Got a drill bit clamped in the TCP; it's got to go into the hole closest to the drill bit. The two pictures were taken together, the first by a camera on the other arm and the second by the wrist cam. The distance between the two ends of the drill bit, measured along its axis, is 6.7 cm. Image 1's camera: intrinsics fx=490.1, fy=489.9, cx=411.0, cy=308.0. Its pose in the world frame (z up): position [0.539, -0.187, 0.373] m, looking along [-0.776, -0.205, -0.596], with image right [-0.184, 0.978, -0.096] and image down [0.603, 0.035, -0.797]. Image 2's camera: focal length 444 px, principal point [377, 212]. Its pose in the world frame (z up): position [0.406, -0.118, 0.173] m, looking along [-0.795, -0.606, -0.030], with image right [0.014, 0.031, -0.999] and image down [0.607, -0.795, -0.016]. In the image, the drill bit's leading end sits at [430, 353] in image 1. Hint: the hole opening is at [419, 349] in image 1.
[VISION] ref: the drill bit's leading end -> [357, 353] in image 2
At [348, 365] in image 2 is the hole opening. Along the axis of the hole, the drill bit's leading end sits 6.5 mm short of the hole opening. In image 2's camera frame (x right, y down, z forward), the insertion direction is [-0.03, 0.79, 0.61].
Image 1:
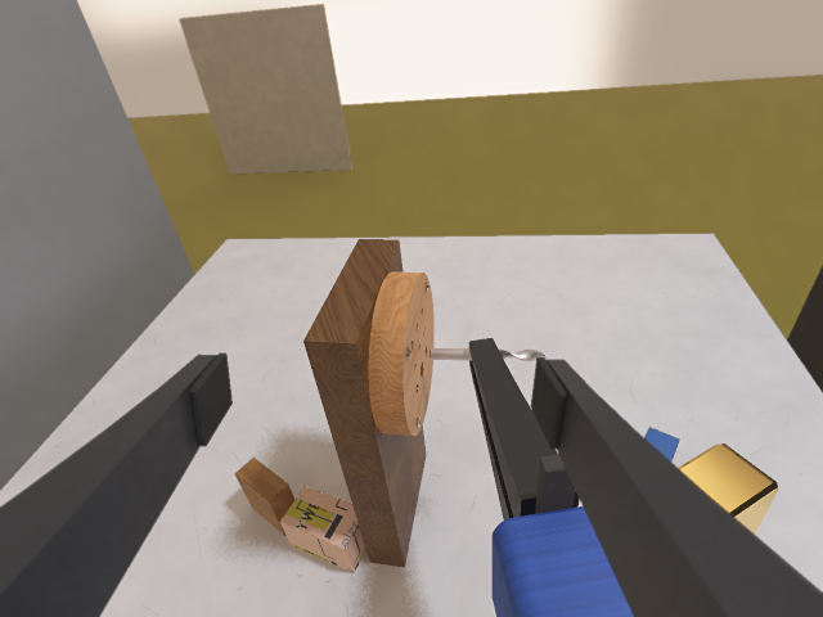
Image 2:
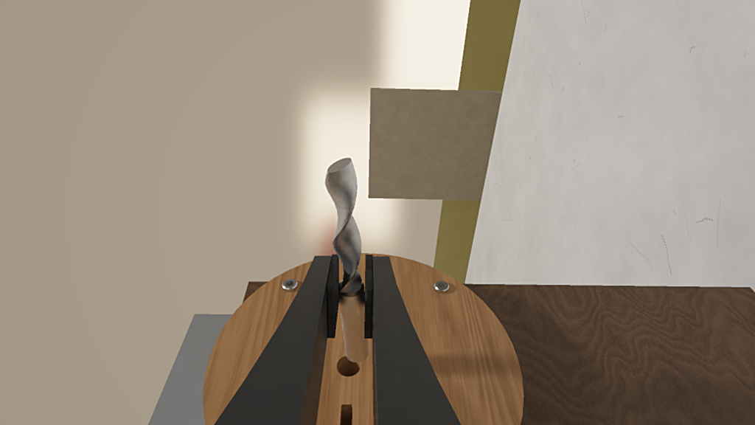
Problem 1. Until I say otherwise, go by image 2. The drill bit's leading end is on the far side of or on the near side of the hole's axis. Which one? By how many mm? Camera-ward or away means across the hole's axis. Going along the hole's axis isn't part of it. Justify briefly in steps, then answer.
Image 2: leading end at [357, 353], hole at [348, 365]
Image 1: leading end at [430, 353], hole at [419, 349]
Let g be the gap along the axis, d the offset away from image 2's camera, and s the offset to the right in image 2
s ≈ 2.7 mm
In image 2 it looks 3.4 mm out along the axis: 0.55 g + 0.83 d - 0.01 s = 3.4
In image 1 it looks 6.7 mm out along the axis: 0.98 g + 0.13 d + 0.13 s = 6.7
Solving: g = 6.5 mm, d = -0.2 mm
Final answer: Near side, 0.2 mm
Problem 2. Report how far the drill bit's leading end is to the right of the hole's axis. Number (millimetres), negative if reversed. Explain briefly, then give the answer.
Leading end at [357, 353], hole at [348, 365]
Gap along the axis ≈ 6.5 mm
Pushed straight in, it lands at [357, 366]
Its miss has a component of 8.6 px right
Scale that way ≈ 3.18 px/mm
Offset = 8.6 / 3.18 = 2.7 mm
Final answer: +2.7
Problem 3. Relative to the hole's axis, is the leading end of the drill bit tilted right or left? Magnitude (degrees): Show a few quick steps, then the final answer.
Leading end at [357, 353]
50 mm back along its center line: [345, 227]
If it were straight, that would be at [357, 226]
The difference has a component of 12.5 px left
At about 4.22 px/mm, that's 12.5 / 4.22 = 3.0 mm
Its rear end leans asin(3.0 / 50) = 3° that way, so its leading end points right
Final answer: Right, 3°
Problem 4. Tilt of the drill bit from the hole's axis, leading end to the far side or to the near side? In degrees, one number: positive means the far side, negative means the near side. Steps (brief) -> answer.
Leading end at [357, 353]
50 mm back along its center line: [345, 227]
If it were straight, that would be at [357, 226]
The difference has a component of 0.6 px to the near side
At about 2.67 px/mm, that's 0.6 / 2.67 = 0.2 mm
Its rear end leans asin(0.2 / 50) = 0° that way
Final answer: 0
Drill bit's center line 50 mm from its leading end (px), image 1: [515, 355]
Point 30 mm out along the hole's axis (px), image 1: [469, 352]
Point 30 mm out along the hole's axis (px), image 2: [347, 301]
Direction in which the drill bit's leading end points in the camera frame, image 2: [0.03, 0.79, 0.61]
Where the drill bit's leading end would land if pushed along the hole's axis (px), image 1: [419, 353]
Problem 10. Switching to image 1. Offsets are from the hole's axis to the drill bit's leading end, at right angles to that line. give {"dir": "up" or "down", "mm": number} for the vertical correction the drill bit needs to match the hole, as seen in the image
{"dir": "up", "mm": 2.0}
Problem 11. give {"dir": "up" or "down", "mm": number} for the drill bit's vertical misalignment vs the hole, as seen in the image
{"dir": "down", "mm": 2.0}
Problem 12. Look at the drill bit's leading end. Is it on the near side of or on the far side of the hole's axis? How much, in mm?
Far side, 1.8 mm
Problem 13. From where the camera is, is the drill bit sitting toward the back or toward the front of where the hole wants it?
back
